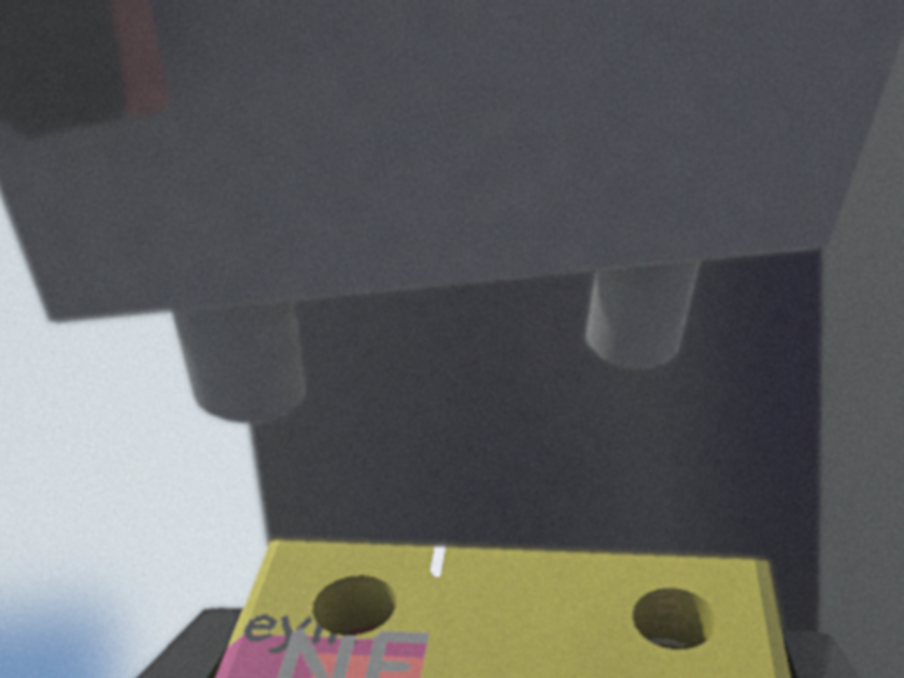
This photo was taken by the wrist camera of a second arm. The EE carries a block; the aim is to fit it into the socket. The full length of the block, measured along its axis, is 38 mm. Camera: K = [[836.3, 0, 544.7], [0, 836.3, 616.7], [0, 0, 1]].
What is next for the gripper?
Swing the block's rear end 4.9° left, pivoting on its leading end. Turn it 24.1° clockwise, as seen from its rear end. Shift the block 4.2 mm right and 4.4 mm toward the camera. Then slide it straight in.
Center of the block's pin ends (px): (454, 369)
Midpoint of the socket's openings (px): (513, 611)
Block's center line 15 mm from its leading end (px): (458, 180)
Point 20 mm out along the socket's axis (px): (509, 449)
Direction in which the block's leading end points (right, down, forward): [-0.10, 0.65, 0.76]
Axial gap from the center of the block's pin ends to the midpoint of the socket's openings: 25.0 mm
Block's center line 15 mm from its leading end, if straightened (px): (440, 176)
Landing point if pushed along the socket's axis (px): (471, 582)
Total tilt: 5.2°
